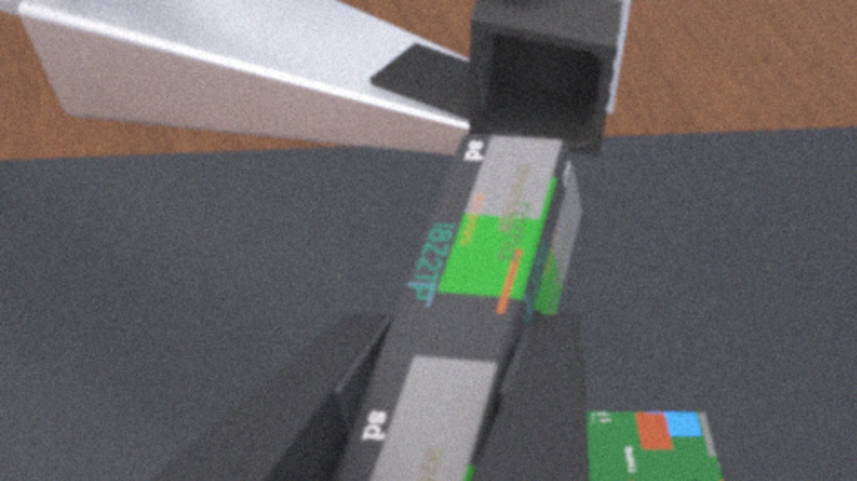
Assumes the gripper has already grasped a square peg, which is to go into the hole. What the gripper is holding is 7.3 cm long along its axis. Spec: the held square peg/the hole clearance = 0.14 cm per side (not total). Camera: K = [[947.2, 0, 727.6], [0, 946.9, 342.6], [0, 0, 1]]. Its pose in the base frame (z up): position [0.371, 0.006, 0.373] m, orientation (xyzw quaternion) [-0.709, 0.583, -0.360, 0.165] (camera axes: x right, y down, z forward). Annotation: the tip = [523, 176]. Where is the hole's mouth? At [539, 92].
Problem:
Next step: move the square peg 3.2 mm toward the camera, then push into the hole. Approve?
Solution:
Not yet. Tilt the square peg's back end 4.4° right and 6.1° toward the camera, pivoting on its tip. Twist it 12.8° clockwise, as seen from its back end. Then make that move, and slide it straight in.
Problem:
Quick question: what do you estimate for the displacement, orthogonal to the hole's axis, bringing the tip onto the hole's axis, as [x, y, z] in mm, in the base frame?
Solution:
[-0.3, 0.2, 3.2]
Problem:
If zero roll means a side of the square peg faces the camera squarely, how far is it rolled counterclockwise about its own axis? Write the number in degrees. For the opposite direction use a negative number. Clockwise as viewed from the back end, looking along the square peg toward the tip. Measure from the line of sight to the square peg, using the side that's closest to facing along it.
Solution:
22.0
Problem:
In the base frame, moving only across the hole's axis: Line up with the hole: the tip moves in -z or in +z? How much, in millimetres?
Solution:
3.2 mm +z
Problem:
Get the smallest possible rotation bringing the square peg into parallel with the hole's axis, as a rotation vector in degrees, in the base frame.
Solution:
[-1, 6, 4]
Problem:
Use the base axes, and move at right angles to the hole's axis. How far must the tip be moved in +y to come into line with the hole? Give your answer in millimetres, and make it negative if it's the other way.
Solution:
0.2
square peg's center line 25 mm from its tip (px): [490, 283]
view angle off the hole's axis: 37.3°
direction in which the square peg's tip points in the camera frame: [0.10, -0.82, 0.57]
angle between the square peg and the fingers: 27.9°
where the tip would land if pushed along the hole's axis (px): [537, 106]
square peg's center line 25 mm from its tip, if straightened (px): [503, 276]
